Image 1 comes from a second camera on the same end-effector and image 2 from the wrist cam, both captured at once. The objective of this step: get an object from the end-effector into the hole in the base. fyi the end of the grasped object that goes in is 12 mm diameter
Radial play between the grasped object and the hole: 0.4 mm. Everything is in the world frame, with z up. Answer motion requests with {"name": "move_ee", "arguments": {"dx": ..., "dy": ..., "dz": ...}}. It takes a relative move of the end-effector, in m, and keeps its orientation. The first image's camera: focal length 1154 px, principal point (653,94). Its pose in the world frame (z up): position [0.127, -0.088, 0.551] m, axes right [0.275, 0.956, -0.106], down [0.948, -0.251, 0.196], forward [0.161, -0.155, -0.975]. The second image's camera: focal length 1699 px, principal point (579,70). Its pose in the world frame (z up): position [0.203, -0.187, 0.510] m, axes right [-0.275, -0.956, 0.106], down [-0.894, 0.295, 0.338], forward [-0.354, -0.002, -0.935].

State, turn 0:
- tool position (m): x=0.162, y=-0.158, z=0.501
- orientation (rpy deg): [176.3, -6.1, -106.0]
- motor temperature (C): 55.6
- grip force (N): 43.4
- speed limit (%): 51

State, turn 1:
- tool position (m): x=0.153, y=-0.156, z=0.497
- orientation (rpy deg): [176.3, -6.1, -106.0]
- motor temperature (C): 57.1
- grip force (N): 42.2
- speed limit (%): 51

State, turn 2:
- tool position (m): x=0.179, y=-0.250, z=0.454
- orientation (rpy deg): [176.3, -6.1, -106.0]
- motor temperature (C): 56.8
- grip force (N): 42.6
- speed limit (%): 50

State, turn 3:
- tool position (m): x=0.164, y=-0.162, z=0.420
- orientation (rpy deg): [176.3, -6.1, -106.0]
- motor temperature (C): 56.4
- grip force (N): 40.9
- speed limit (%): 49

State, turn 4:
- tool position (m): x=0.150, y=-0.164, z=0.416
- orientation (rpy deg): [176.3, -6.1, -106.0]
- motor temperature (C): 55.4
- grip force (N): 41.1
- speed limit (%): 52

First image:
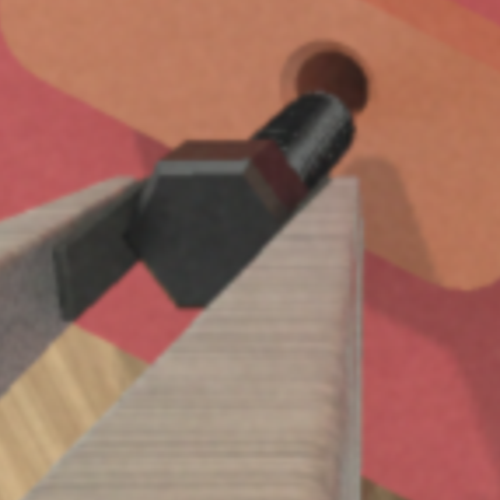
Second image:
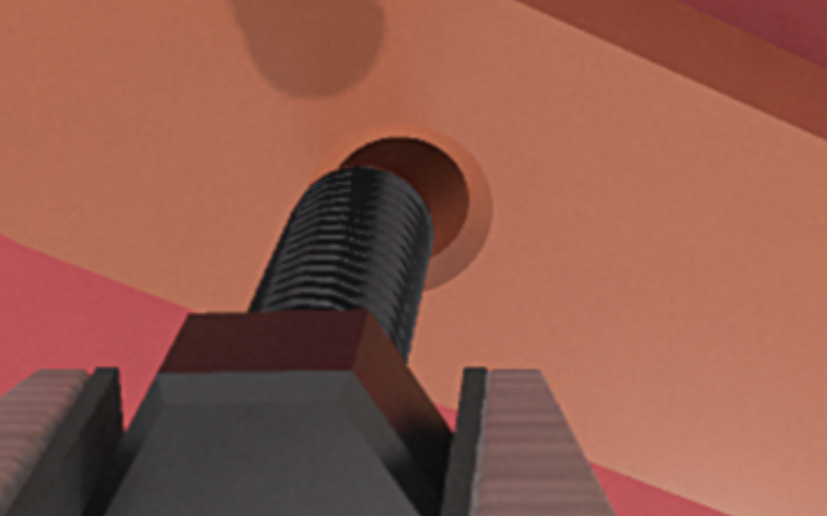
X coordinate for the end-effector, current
0.150 m
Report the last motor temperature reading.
55.4 C
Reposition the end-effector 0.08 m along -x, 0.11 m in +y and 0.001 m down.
{"name": "move_ee", "arguments": {"dx": -0.080, "dy": 0.110, "dz": -0.001}}
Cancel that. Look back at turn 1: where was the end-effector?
x=0.153, y=-0.156, z=0.497
